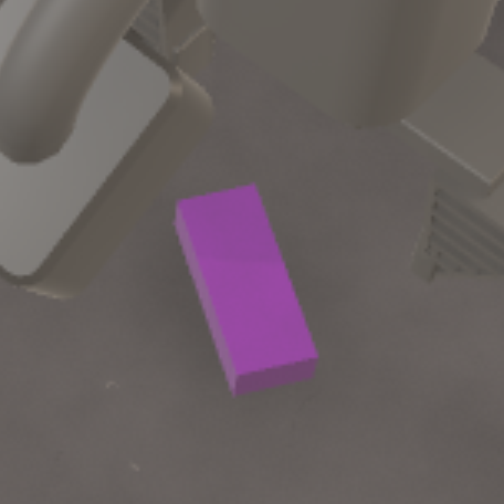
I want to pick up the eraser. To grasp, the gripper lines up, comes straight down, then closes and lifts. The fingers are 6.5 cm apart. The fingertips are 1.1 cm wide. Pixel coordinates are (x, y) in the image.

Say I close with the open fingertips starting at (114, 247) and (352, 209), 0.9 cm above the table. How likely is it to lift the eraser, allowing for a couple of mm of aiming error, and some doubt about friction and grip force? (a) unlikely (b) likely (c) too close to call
c
